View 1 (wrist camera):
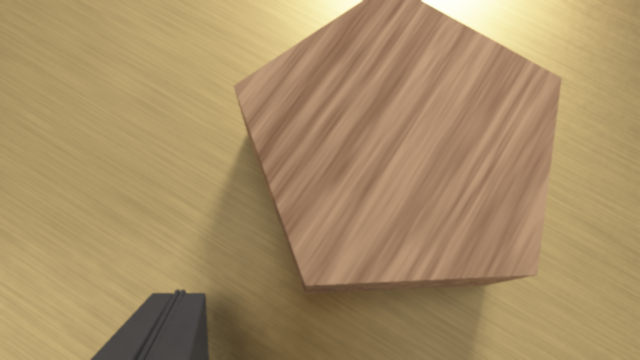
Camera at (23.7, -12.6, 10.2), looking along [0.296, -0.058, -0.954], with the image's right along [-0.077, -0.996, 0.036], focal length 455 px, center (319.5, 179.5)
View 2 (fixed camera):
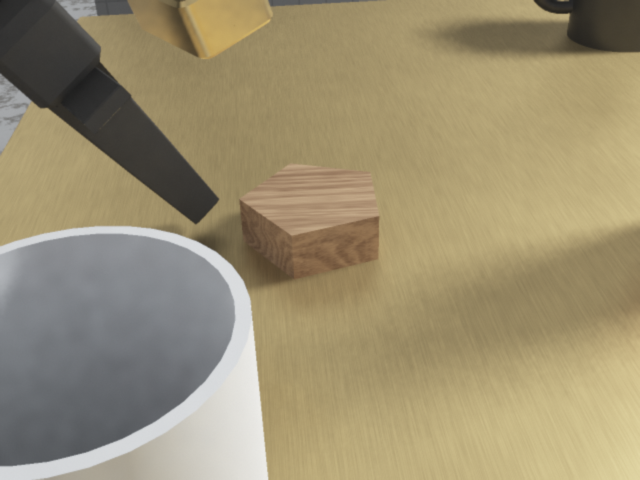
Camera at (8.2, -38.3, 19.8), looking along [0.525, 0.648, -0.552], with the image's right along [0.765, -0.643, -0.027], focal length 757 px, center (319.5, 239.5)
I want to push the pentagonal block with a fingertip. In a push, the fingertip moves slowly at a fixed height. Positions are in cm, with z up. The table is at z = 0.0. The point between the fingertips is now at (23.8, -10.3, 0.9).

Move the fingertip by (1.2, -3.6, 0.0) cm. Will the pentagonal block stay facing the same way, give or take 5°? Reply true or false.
false
